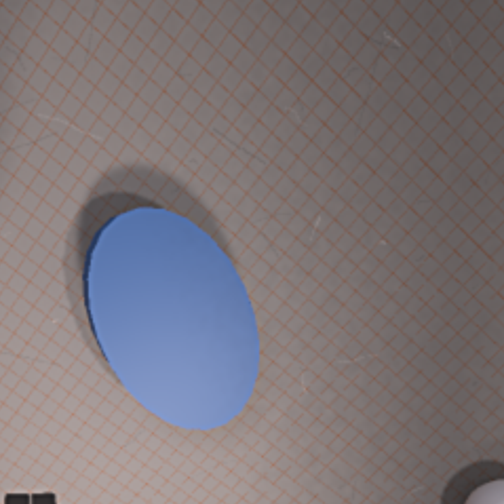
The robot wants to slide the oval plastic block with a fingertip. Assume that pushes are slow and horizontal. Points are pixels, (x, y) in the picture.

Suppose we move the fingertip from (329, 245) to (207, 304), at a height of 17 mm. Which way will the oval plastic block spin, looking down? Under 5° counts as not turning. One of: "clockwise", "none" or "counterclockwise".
none
